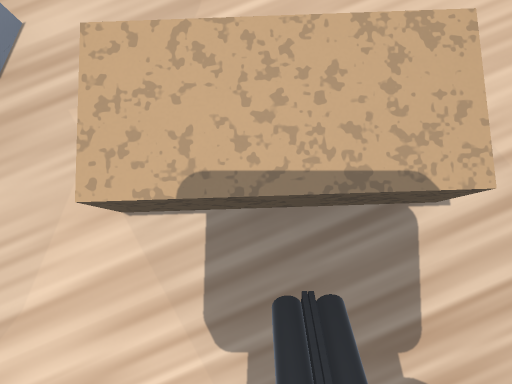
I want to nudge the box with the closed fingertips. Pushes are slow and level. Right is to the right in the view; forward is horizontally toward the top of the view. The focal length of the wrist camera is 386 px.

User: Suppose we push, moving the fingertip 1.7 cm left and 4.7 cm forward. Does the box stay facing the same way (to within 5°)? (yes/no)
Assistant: no

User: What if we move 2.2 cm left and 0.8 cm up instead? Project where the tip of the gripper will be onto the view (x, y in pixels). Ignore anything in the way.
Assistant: (204, 313)
